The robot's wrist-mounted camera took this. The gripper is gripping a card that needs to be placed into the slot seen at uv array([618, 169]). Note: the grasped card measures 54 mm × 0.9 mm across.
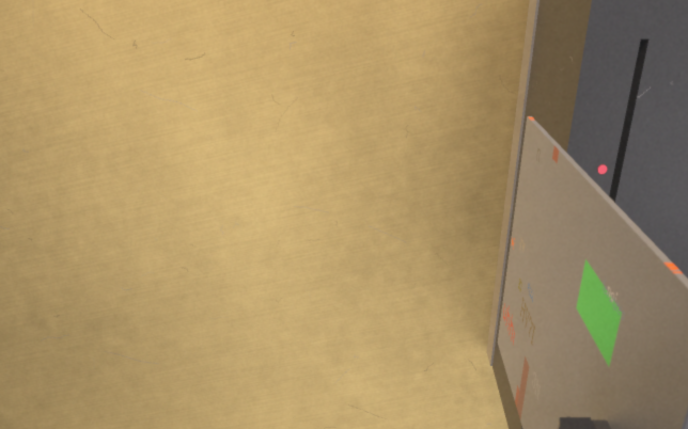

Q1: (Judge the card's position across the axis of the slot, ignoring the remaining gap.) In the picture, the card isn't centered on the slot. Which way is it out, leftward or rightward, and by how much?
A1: Leftward, 24.1 mm

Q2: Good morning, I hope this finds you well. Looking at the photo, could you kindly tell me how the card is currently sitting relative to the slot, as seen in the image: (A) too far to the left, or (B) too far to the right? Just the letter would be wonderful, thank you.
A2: A

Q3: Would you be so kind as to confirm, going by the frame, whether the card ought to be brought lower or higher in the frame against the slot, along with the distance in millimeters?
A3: Higher, 13.4 mm
